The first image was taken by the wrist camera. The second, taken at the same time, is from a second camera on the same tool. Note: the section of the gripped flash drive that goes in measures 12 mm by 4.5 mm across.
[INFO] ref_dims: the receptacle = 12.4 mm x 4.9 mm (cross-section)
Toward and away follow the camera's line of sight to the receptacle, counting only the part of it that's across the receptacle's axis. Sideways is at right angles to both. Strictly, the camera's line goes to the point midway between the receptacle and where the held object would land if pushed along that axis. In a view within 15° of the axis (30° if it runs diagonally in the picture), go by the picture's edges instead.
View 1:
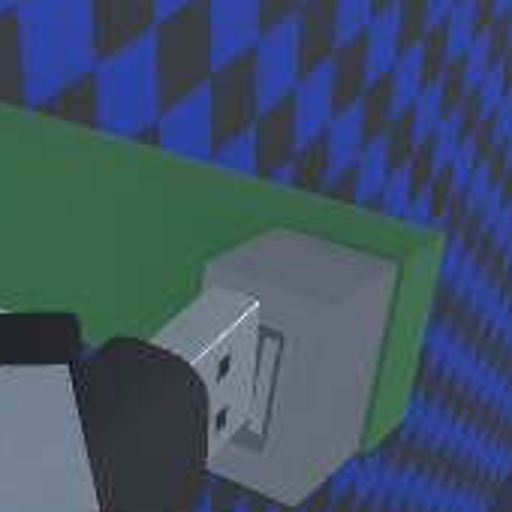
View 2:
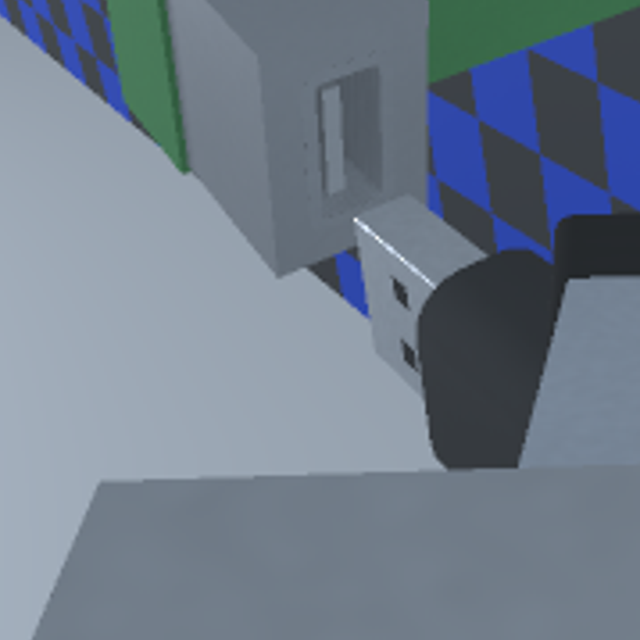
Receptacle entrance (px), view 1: [250, 385]
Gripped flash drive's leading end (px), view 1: [233, 350]
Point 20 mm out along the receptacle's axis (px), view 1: [130, 469]
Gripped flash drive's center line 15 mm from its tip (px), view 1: [134, 444]
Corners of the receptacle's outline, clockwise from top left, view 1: [236, 315], [285, 333], [263, 455], [216, 435]
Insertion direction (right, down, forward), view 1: [0.59, -0.25, 0.77]
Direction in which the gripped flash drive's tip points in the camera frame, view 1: [0.60, -0.43, 0.68]
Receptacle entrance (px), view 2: [350, 143]
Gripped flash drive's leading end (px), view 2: [391, 273]
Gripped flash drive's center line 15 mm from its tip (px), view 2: [510, 378]
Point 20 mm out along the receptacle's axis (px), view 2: [510, 317]
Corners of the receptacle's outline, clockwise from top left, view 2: [315, 85], [379, 63], [382, 196], [323, 220]
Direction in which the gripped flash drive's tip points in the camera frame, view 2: [-0.63, -0.39, 0.67]
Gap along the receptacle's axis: 7.1 mm
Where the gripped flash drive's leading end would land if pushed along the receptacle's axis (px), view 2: [340, 215]
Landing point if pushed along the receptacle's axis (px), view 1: [272, 326]
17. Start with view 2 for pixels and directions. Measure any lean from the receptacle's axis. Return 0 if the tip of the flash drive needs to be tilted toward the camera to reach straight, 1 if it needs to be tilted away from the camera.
0
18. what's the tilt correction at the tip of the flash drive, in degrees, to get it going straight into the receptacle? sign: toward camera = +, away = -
+10°
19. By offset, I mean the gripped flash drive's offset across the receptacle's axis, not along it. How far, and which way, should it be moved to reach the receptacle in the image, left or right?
3.9 mm right
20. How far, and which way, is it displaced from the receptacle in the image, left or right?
3.9 mm left
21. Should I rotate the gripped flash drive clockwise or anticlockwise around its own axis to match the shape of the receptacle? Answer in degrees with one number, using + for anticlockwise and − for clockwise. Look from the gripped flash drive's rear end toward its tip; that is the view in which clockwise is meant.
0
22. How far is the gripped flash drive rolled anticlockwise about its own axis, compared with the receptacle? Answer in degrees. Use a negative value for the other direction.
0
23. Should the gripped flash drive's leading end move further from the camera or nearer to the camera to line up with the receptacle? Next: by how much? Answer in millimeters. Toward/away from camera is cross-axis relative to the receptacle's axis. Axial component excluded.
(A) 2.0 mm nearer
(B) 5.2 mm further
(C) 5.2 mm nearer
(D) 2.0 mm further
C
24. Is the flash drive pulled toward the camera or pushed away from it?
pushed
